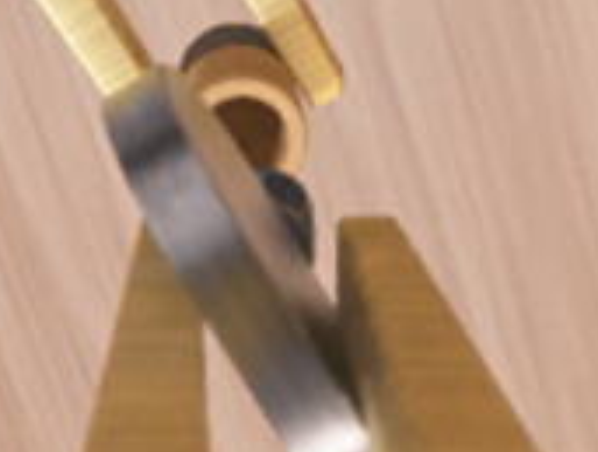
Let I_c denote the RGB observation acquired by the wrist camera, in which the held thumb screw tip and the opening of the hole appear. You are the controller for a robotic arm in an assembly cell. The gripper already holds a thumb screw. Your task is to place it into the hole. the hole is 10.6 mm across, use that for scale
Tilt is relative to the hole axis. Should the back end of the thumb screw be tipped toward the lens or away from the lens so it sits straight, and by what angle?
Away from the lens, 10°

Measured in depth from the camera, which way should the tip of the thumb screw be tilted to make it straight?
Toward the camera

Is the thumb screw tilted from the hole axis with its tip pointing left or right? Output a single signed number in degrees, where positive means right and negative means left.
3

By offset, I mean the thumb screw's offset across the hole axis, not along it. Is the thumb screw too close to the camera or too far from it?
Too far
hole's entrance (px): (243, 141)
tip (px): (267, 213)
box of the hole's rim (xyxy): [197, 96, 289, 185]
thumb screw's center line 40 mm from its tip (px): (258, 305)
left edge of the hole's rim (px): (197, 147)
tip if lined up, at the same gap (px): (250, 193)
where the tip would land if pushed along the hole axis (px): (259, 159)
